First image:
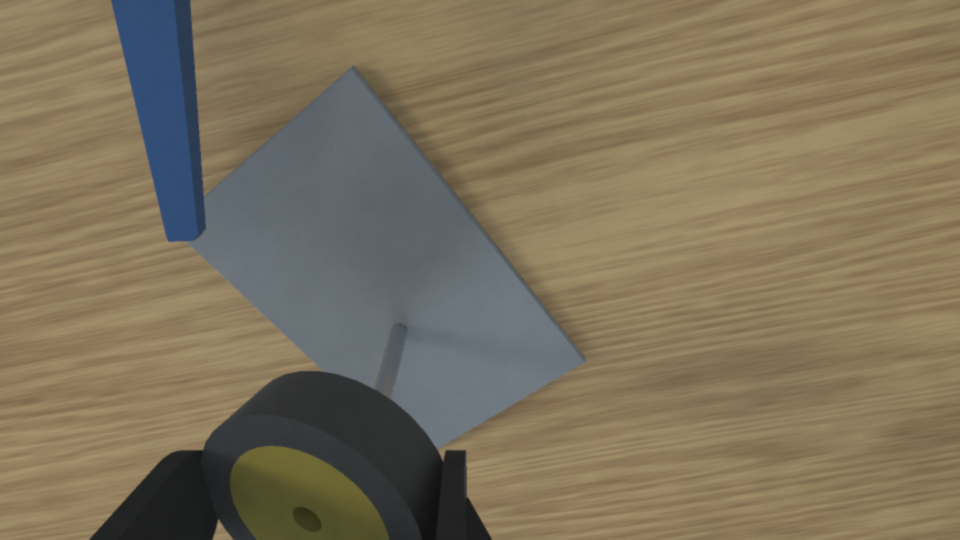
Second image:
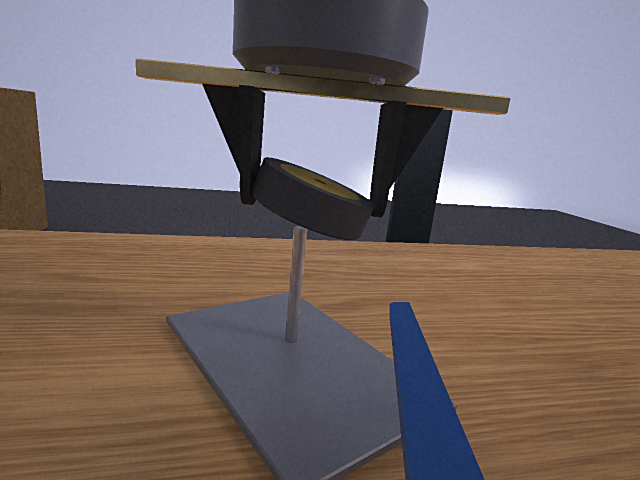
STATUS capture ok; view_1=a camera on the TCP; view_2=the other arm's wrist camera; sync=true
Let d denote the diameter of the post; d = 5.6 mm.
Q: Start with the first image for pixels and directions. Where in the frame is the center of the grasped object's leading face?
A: (347, 464)

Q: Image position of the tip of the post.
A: (365, 452)

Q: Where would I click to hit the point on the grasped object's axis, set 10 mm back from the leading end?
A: (319, 502)

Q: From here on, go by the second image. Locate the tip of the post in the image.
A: (300, 227)

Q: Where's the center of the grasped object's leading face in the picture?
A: (306, 213)

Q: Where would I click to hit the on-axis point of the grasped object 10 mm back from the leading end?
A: (316, 190)

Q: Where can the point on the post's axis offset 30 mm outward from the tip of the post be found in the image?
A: (307, 153)

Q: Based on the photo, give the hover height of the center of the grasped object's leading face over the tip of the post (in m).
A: 0.0069 m

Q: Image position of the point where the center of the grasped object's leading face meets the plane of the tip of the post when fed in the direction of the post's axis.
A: (305, 230)

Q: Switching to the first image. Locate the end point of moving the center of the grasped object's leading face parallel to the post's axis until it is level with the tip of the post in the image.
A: (354, 440)

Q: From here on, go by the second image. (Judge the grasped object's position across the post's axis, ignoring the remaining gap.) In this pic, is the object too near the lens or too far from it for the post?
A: Too near

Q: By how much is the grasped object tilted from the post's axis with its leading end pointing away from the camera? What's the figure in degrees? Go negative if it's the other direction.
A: +1

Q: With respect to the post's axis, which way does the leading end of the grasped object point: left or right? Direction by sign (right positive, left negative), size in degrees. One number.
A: -18

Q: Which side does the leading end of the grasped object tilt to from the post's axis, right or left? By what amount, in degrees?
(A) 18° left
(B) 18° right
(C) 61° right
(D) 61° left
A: A
